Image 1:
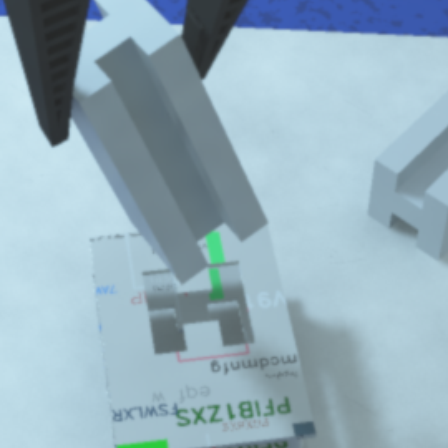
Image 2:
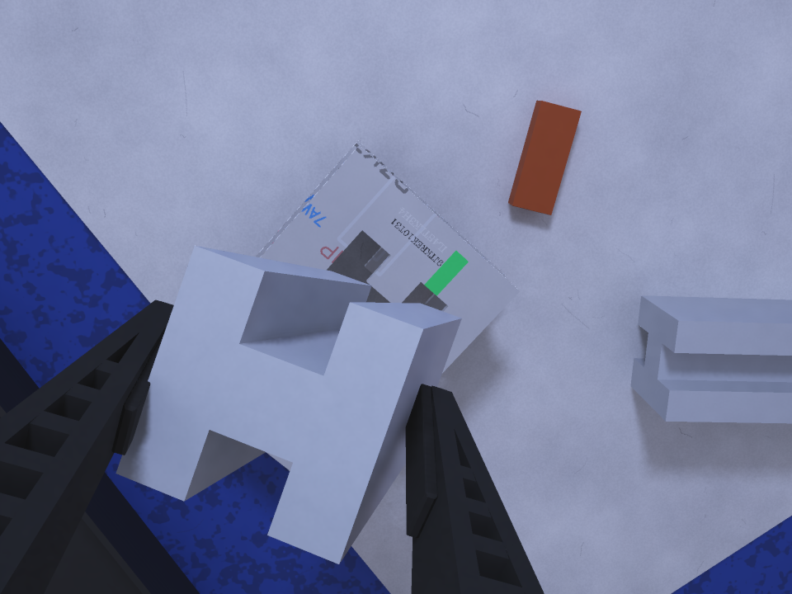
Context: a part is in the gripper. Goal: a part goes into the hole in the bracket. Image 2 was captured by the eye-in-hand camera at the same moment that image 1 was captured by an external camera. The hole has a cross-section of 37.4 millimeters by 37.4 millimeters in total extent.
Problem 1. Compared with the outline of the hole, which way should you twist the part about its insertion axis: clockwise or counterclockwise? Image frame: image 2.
Twist it clockwise.
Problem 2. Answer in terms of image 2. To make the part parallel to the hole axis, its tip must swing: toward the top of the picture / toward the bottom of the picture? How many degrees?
14° up
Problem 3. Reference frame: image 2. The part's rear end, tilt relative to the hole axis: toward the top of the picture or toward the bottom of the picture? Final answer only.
up
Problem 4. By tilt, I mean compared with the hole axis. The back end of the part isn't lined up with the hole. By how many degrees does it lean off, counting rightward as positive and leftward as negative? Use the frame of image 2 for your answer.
-11°
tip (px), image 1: (198, 222)
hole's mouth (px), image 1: (197, 306)
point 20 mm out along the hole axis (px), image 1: (198, 275)
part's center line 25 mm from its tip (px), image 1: (176, 179)
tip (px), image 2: (372, 360)
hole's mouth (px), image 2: (366, 311)
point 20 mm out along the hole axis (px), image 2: (368, 328)
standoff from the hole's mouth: 51.0 mm
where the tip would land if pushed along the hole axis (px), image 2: (366, 311)
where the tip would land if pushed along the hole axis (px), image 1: (197, 306)
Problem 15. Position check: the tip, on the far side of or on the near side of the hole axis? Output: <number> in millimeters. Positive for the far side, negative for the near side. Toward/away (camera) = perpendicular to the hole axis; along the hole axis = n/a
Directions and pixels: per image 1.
0.0
